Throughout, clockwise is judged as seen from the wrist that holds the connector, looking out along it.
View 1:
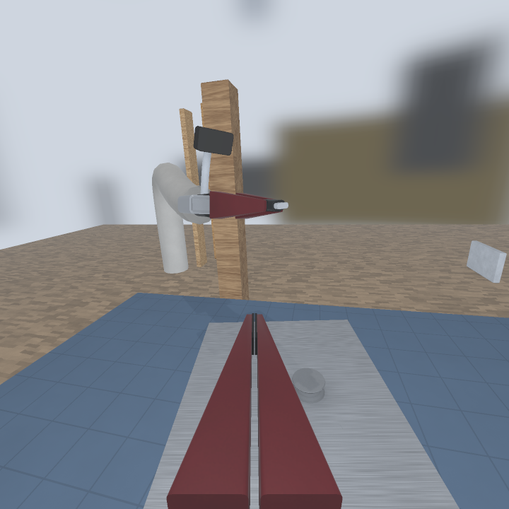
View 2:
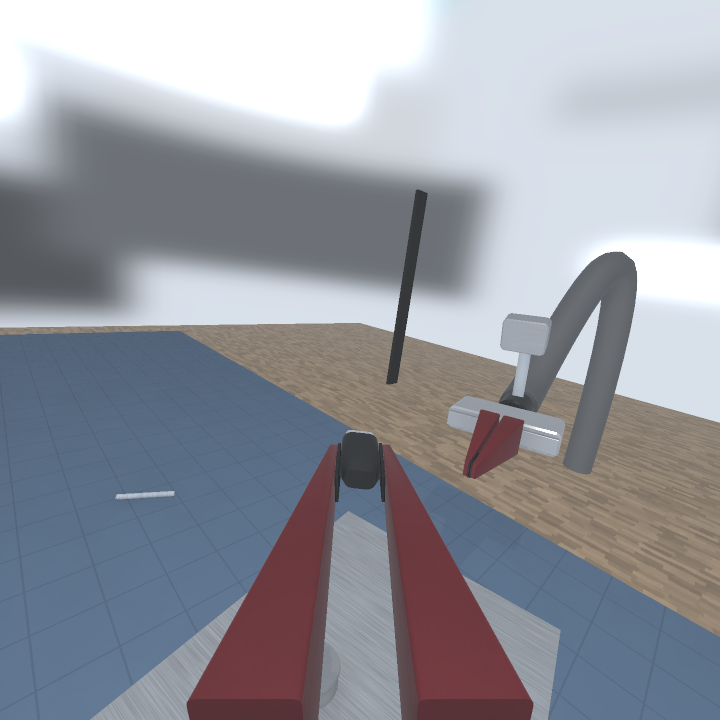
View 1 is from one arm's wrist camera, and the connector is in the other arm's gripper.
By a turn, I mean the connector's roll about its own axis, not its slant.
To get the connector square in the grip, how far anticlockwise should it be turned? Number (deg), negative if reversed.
7
